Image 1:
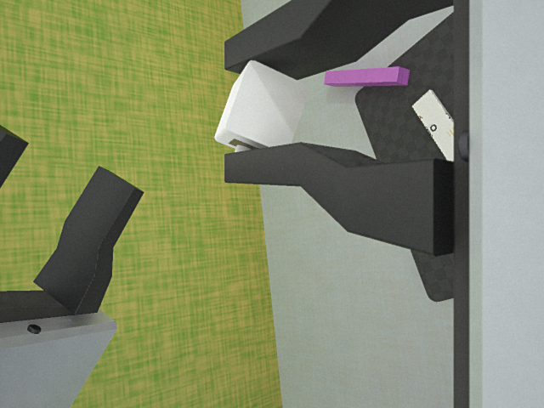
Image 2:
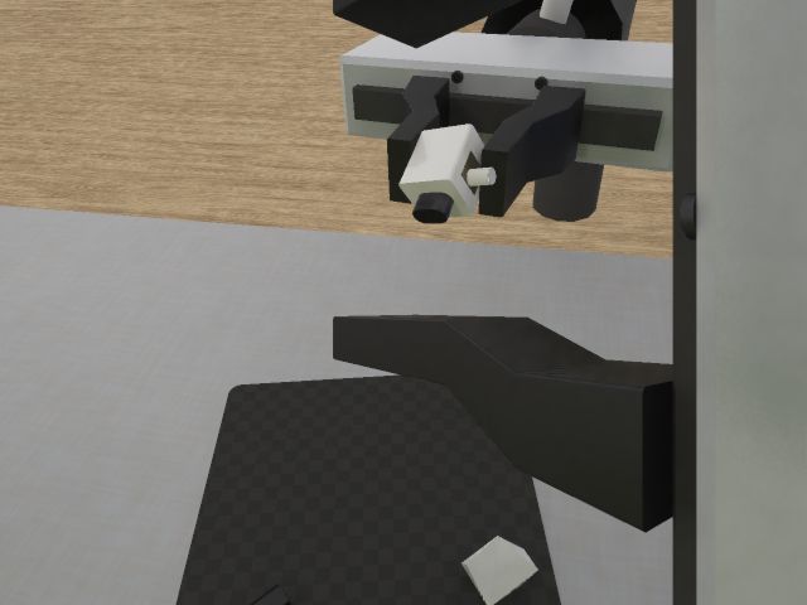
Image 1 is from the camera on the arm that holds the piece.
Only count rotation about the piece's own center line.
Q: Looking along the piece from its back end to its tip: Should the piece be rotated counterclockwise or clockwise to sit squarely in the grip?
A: counterclockwise

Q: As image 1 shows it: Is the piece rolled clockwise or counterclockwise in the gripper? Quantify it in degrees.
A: clockwise, 19°

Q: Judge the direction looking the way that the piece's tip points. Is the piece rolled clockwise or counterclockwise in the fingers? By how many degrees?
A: clockwise, 19°
